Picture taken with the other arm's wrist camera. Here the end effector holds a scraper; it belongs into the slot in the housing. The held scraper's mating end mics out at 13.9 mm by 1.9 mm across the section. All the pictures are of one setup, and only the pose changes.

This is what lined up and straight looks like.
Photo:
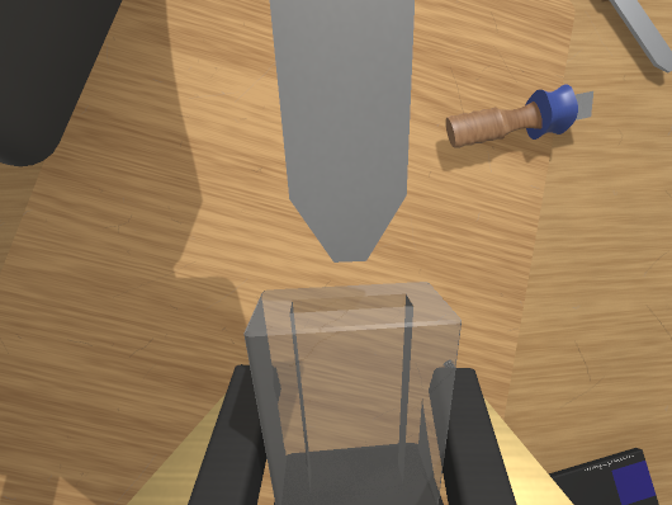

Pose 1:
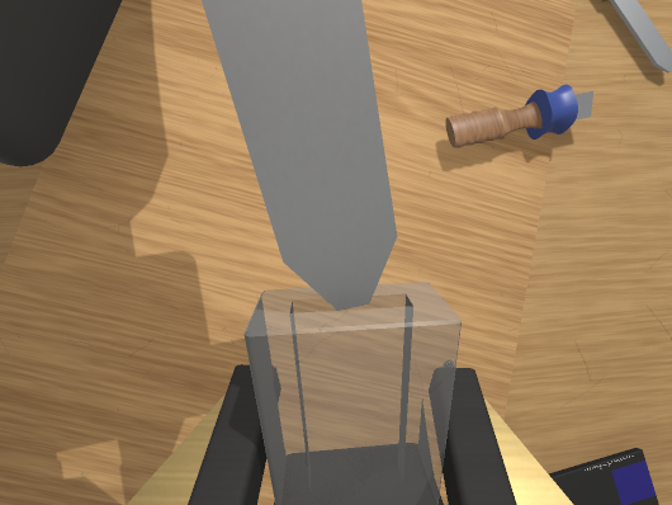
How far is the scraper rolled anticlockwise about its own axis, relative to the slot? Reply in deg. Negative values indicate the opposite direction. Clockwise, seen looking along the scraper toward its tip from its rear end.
-1
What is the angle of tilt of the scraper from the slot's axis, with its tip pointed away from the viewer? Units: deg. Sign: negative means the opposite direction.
1
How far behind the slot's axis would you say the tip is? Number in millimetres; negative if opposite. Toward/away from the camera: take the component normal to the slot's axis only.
-2.3
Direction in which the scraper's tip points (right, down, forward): [0.20, 0.88, 0.43]

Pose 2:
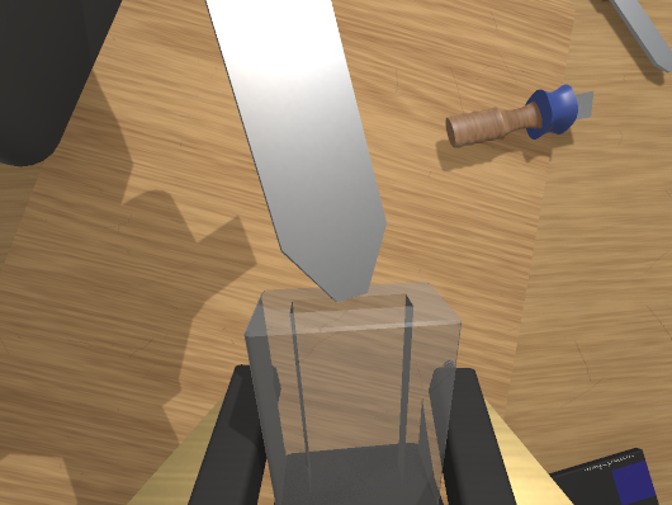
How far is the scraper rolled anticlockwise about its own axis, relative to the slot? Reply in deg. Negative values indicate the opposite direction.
14
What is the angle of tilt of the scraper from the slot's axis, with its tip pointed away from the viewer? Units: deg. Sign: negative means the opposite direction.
-16
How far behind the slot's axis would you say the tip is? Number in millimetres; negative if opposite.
-2.0
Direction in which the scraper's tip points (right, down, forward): [0.26, 0.95, 0.15]

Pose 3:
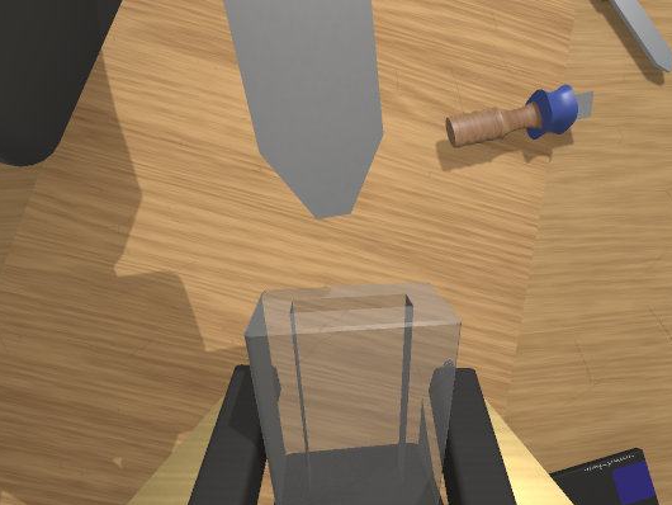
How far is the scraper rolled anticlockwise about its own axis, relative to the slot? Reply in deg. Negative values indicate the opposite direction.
4
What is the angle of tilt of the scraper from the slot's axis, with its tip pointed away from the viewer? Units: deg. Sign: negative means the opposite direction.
0
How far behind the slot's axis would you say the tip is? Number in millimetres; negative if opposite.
-0.1
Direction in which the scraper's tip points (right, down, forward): [0.14, 0.90, 0.42]

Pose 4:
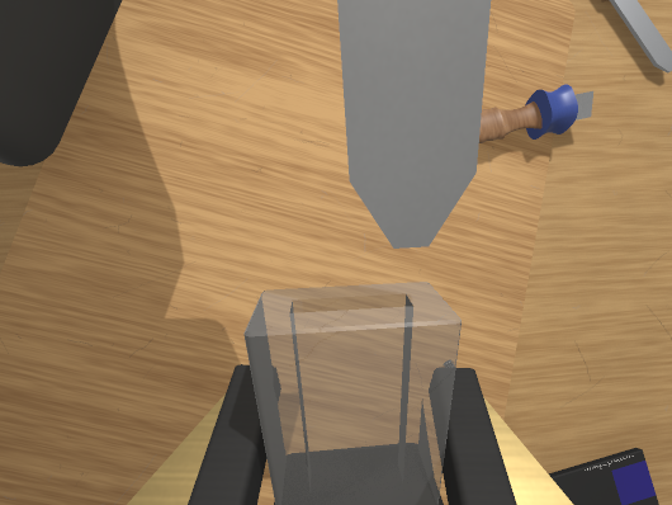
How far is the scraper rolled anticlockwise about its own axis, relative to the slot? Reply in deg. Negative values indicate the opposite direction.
-6
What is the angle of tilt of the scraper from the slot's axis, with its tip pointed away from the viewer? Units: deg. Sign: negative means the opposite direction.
1
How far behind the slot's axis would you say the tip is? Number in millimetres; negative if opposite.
-1.3
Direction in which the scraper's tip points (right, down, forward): [0.06, 0.90, 0.43]

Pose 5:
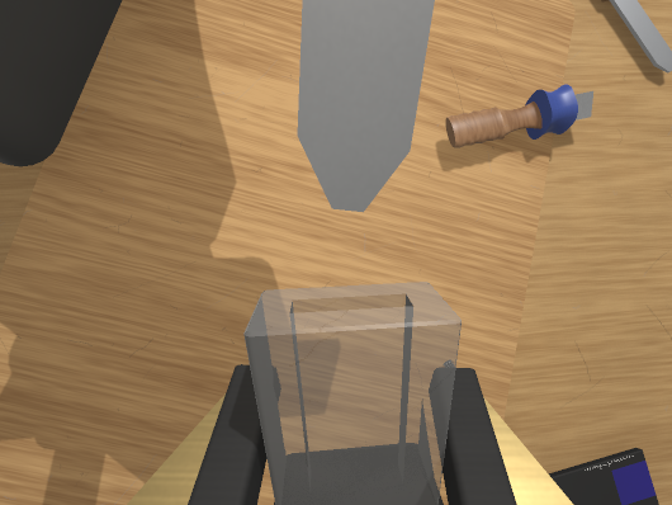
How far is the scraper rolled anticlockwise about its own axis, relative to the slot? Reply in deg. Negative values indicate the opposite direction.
0
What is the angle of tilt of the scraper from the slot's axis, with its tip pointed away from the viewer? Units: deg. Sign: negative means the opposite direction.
-1
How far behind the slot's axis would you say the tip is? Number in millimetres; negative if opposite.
4.0
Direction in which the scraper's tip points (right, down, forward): [-0.11, 0.91, 0.41]

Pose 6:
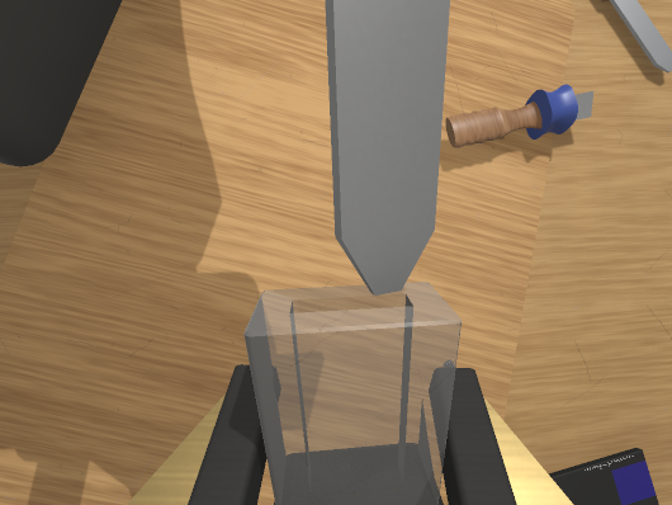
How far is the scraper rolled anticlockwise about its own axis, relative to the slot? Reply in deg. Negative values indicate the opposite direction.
22
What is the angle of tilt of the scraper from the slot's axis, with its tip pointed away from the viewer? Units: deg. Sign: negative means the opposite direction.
-3
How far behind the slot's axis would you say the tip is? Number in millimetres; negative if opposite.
0.5
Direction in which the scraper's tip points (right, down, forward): [0.02, 0.93, 0.37]
